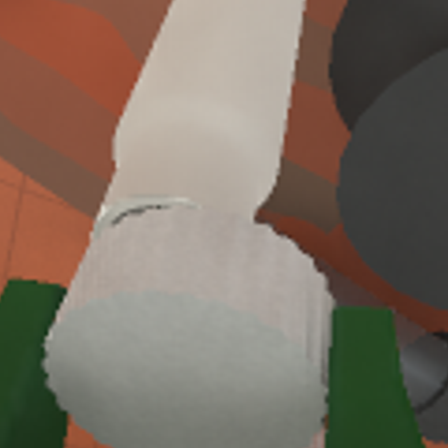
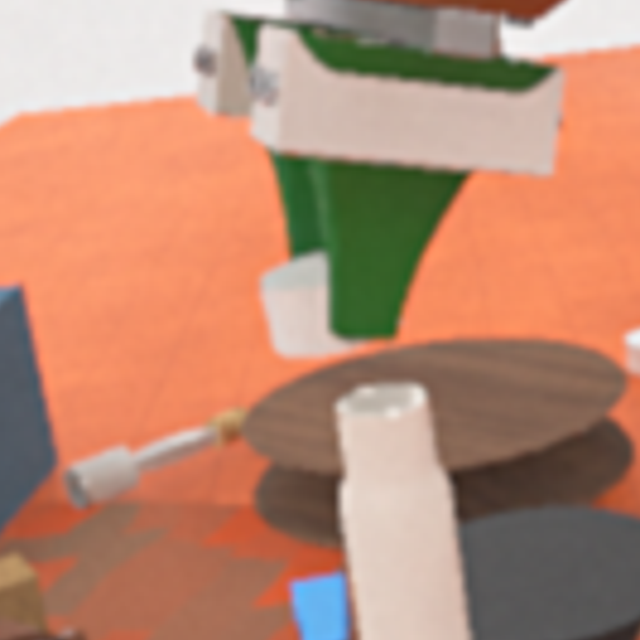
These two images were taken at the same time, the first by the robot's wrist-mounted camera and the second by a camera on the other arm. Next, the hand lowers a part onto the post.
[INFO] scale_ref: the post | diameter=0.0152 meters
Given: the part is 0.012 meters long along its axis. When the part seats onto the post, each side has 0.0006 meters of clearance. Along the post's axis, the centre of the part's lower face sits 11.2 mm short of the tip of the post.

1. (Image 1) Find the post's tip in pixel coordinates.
(167, 253)
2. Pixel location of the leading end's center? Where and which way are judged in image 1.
(204, 303)
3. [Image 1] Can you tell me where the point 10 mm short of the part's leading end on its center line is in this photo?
(185, 379)
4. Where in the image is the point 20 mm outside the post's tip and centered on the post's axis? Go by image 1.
(125, 398)
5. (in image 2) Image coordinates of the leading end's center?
(339, 333)
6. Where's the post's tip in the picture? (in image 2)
(382, 399)
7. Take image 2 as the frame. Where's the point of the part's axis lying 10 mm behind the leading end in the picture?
(326, 276)
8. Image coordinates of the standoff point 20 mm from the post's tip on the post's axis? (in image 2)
(366, 284)
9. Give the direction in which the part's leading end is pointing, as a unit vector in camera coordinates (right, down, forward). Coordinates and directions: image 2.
[0.16, 0.94, 0.30]
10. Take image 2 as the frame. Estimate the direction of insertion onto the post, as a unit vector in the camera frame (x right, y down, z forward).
[0.09, 0.96, 0.28]
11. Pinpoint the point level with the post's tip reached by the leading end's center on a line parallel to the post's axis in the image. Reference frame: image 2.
(348, 395)
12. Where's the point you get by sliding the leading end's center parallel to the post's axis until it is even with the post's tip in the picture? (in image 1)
(222, 225)
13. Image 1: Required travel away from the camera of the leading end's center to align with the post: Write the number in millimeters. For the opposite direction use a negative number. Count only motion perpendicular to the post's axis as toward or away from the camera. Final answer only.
6
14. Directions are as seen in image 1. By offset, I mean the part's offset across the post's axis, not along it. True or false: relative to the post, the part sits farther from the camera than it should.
False
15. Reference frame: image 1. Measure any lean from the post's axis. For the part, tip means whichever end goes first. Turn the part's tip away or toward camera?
toward
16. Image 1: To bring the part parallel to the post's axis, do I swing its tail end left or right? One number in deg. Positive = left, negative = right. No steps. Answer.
-1
